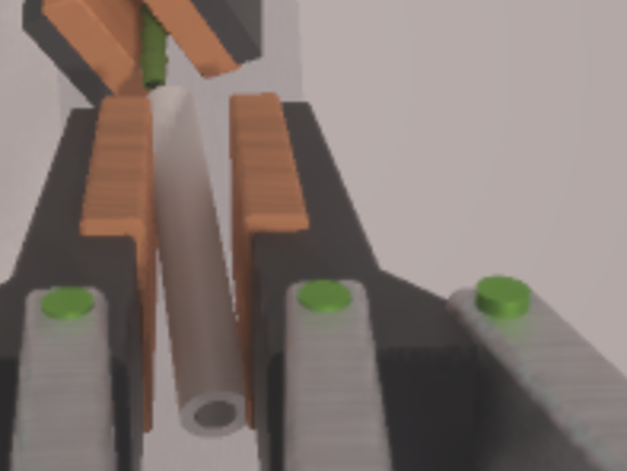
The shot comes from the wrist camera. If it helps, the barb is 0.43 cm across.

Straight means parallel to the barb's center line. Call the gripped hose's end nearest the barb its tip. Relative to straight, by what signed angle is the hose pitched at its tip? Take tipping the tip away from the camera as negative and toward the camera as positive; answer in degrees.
-15°
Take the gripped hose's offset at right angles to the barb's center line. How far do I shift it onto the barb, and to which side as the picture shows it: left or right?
2.1 mm to the left
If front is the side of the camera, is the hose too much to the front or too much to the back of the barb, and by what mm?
Too much to the front, 1.3 mm.
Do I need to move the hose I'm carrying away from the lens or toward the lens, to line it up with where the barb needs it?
I need to move it away from the lens.
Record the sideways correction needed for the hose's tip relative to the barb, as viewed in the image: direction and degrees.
Right, 5°
